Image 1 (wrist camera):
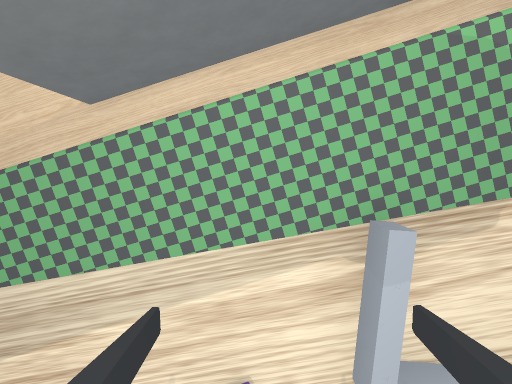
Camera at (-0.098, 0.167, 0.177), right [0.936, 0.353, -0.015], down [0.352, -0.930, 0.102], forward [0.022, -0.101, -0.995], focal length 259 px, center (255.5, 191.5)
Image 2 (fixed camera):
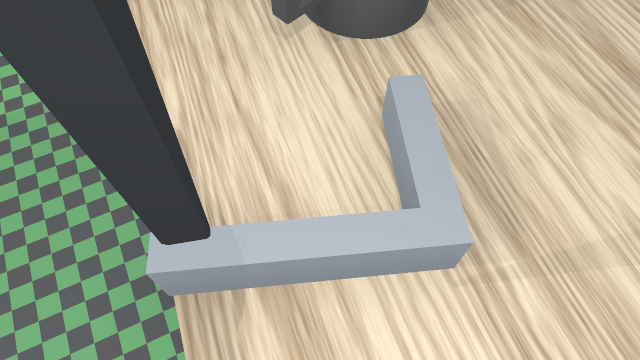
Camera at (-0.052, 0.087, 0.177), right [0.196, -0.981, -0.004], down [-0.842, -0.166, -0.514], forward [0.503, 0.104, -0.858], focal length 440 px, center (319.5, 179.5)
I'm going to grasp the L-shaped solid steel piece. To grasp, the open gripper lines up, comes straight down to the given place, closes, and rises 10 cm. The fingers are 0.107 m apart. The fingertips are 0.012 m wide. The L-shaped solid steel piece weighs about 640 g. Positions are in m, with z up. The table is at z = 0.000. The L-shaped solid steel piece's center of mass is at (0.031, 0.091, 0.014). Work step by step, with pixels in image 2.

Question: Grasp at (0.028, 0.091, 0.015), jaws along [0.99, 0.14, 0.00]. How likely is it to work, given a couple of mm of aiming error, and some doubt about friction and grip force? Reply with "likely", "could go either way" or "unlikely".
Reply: Open fingertips: (347, 358) and (353, 116)
Their height above the table: 0.015 m
Way in: clear.
The fingers overlap it by 0.013 m from their tips.
Width at the pads: 0.016 m
Once gripped, the pads press on it about 5° from head-on.
Weight: about 640 g
Center of mass: (352, 212), 0.016 m horizontally from the middle of where it's gripped
The pads can hold that.
Answer: likely
